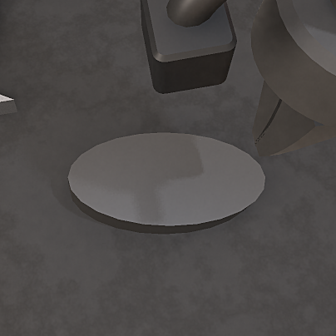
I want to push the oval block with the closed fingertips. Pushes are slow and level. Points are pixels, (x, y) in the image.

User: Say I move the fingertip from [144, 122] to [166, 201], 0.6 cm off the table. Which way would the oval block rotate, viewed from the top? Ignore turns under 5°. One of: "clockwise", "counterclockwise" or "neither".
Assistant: neither
